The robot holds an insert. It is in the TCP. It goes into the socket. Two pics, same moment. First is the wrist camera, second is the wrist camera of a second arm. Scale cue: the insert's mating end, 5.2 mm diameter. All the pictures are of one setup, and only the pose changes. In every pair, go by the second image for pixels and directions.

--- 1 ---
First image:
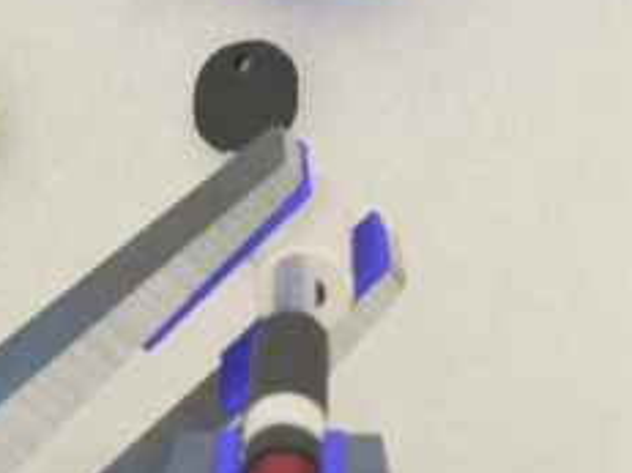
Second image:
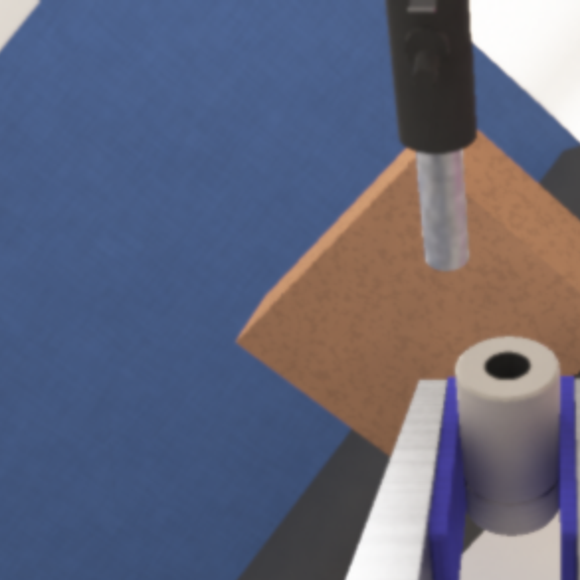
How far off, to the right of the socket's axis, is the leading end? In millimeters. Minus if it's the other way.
-6.5
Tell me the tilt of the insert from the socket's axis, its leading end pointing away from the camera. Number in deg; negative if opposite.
2

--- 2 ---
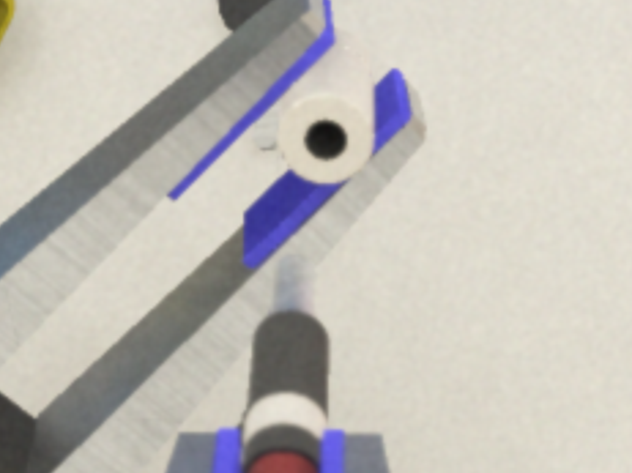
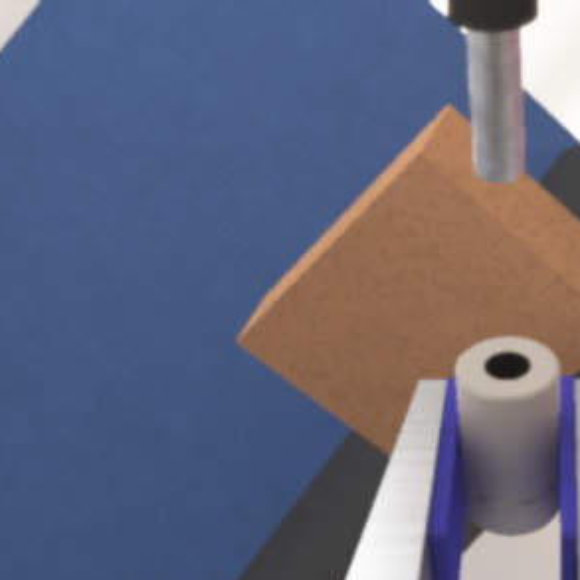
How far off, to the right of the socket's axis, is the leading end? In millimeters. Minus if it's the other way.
0.0
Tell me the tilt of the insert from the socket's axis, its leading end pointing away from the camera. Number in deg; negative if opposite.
0

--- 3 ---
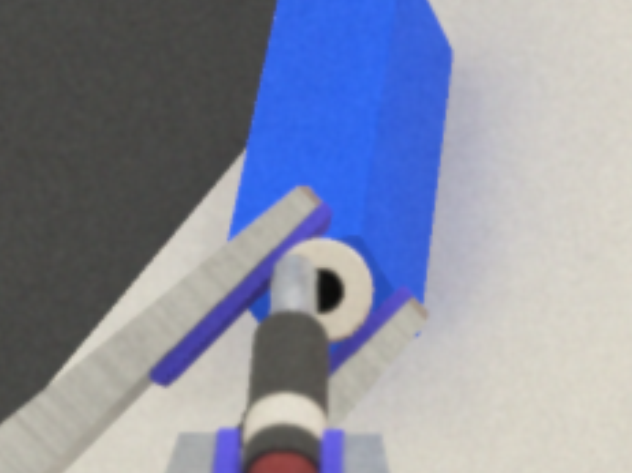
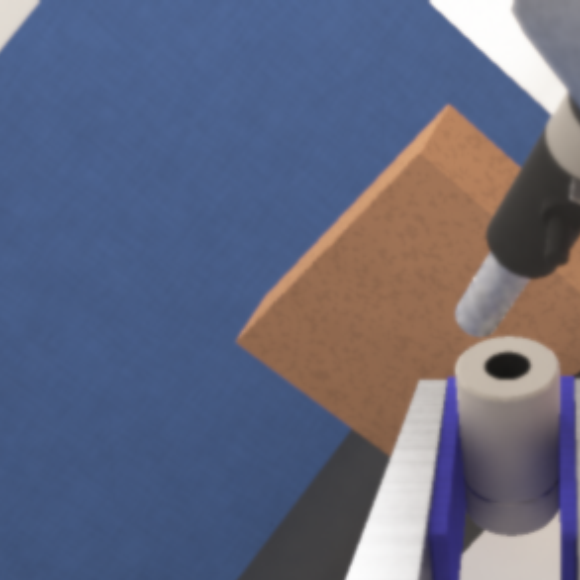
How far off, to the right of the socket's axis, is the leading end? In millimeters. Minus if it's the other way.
-3.5
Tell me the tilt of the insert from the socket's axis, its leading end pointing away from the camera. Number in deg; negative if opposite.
25
